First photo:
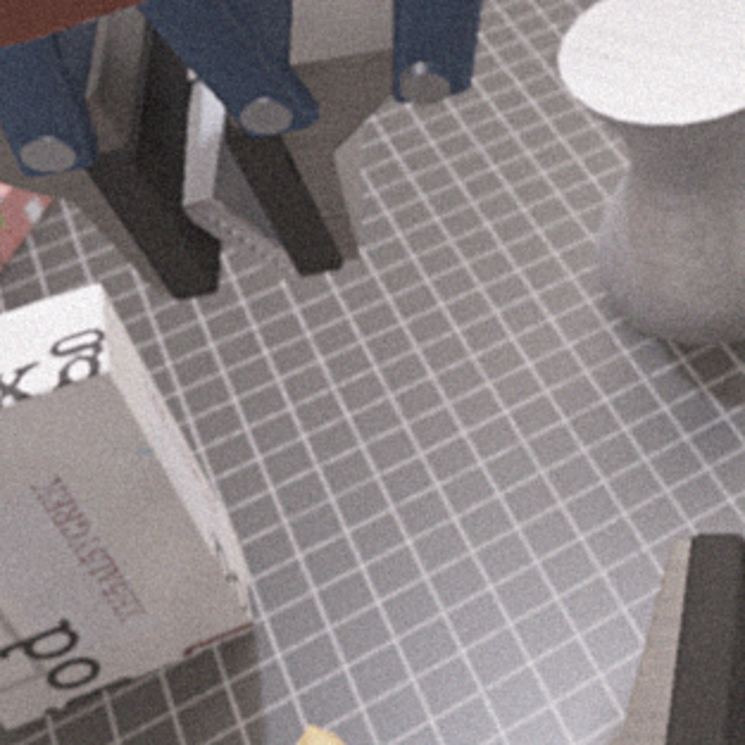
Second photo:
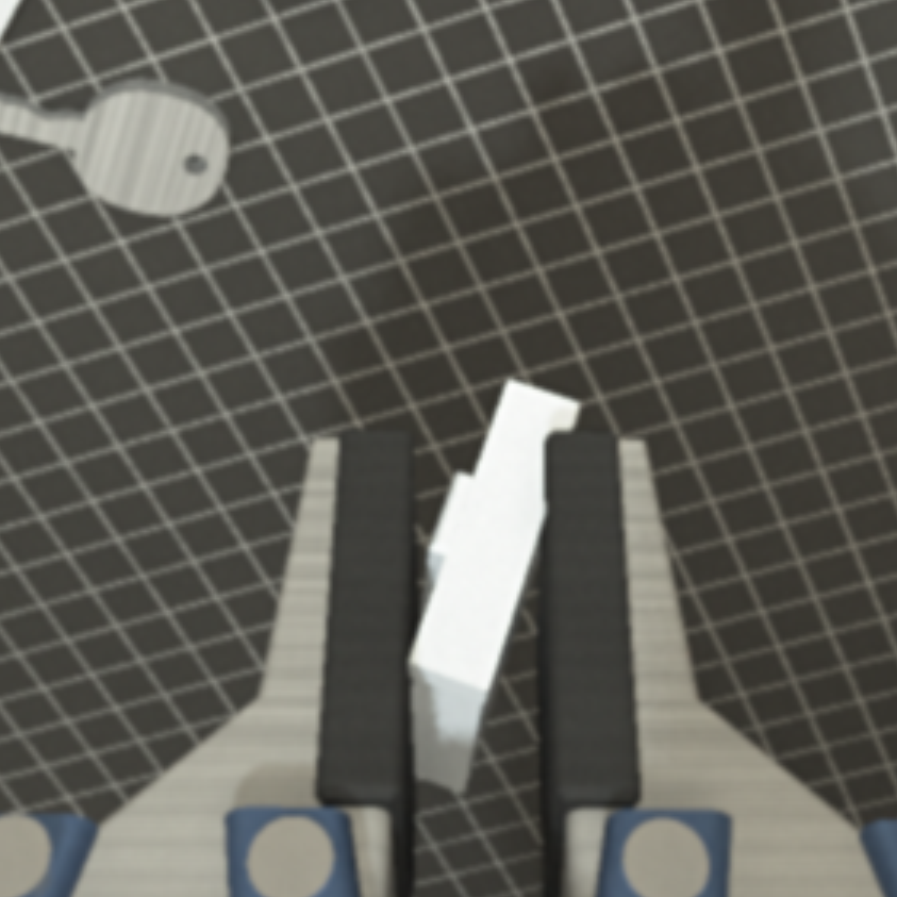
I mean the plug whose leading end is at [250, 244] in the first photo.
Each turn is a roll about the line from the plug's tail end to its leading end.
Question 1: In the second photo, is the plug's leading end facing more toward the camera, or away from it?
Away
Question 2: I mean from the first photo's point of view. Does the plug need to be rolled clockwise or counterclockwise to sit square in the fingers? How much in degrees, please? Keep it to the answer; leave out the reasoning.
18 deg clockwise
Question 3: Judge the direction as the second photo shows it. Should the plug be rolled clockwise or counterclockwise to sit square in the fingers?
Counterclockwise
